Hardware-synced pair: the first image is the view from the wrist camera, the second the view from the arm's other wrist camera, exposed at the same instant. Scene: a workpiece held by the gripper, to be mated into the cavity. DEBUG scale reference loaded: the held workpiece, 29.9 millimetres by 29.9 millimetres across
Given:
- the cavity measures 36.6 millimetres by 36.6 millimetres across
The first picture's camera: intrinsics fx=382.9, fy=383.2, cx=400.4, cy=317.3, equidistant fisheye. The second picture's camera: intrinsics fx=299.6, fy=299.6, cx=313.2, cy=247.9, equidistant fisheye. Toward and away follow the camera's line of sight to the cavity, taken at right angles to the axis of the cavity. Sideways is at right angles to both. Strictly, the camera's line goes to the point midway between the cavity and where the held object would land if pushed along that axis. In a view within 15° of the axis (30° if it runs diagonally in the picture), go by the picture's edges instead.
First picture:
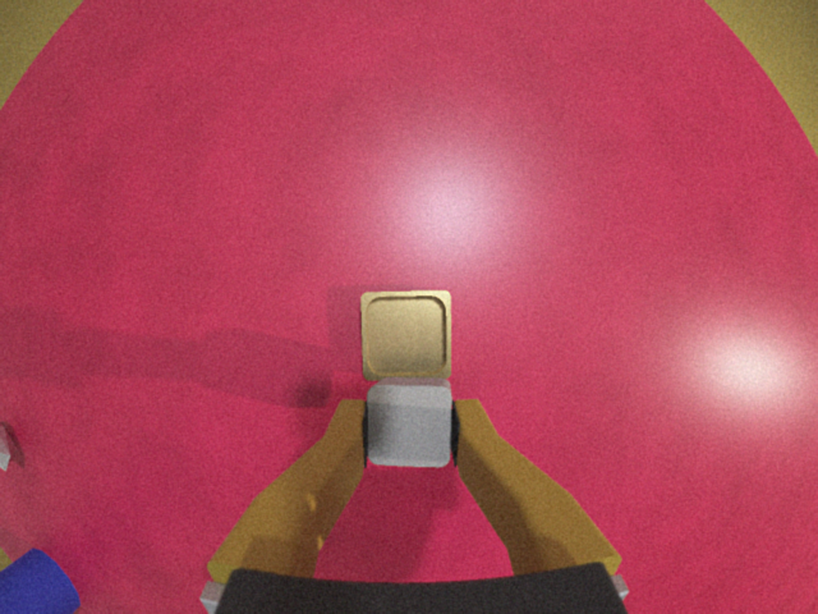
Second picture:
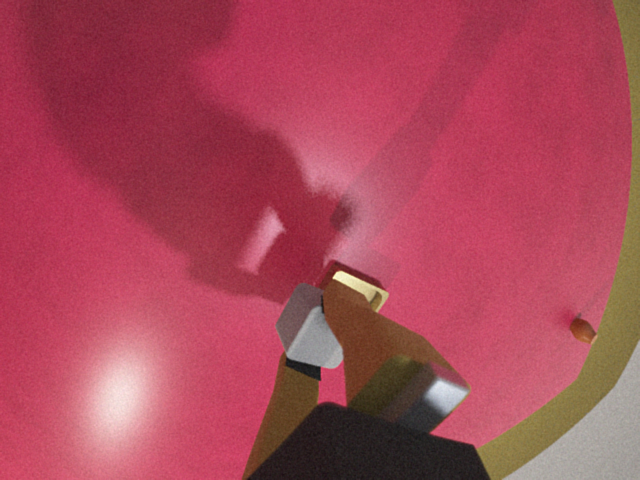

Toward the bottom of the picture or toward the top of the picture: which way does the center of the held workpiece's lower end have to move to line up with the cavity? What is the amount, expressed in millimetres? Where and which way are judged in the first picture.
30.3 mm up
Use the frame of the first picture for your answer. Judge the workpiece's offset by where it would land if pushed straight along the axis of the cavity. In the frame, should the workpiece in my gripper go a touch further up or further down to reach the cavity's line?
up
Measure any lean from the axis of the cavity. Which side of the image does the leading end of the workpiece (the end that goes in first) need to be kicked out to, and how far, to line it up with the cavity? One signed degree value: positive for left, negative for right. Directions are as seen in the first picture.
7°
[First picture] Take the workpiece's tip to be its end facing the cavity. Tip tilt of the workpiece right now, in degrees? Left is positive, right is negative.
-7°
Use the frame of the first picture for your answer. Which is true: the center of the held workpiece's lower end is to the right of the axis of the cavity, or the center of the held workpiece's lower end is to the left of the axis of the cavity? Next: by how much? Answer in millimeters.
2.9 mm right
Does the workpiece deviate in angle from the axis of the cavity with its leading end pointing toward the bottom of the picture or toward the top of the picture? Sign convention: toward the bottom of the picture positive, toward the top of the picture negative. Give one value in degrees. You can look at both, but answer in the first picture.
5
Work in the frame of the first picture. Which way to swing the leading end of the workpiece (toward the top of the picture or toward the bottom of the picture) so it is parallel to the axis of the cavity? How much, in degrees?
5° up
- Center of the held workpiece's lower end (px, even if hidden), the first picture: [414, 413]
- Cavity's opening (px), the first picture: [406, 336]
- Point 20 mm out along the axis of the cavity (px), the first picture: [407, 341]
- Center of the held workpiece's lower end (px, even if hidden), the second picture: [309, 314]
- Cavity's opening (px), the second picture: [348, 308]
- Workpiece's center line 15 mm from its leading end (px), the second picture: [319, 329]
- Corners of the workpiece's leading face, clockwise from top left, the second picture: [299, 281], [345, 299], [319, 342], [273, 328]
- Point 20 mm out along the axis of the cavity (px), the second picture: [358, 327]
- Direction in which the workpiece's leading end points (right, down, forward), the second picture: [-0.32, -0.30, 0.90]
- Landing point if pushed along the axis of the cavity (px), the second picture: [304, 295]
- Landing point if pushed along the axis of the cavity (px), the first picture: [412, 400]
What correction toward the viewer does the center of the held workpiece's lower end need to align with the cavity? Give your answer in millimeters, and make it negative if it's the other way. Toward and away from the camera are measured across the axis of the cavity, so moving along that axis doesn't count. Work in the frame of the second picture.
-21.9
